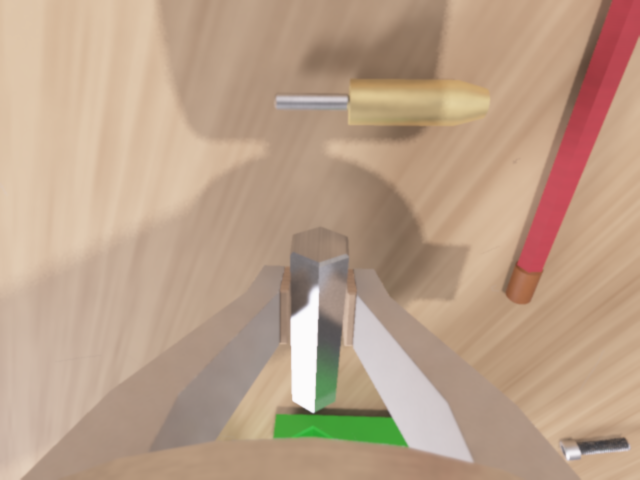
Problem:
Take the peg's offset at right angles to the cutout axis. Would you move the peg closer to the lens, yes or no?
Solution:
Yes
